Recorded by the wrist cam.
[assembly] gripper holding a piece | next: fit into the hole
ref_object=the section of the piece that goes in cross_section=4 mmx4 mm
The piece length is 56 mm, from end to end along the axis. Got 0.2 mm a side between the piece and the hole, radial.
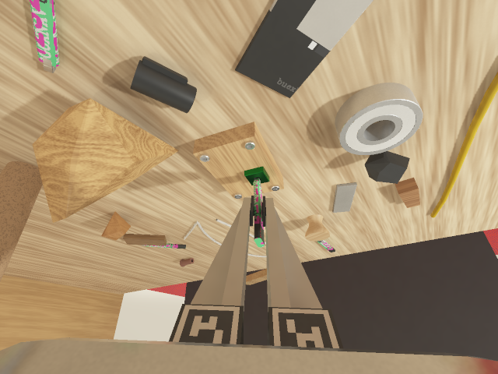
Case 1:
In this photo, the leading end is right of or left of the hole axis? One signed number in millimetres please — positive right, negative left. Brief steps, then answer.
Leading end at (257, 180), hole at (257, 179)
Gap along the axis ≈ 1.5 mm
Pushed straight in, it lands at (257, 179)
Its miss has a component of 0.0 px left
Scale that way ≈ 1.4 px/mm
Offset = 0.0 / 1.4 = 0.0 mm
Answer: 0.0
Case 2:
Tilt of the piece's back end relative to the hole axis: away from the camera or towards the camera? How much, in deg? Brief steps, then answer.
If it were straight, the piece would be seen about 56° from end-on
It's seen about 37° from end-on
Its back end leans 56 - 37 = 19° towards the camera, so its leading end points away from the camera
Answer: Towards, 19°
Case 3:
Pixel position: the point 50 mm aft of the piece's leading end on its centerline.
(259, 234)
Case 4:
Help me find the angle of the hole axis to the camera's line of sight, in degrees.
56°
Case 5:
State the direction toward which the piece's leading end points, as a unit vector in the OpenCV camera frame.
[0.00, -0.62, 0.78]
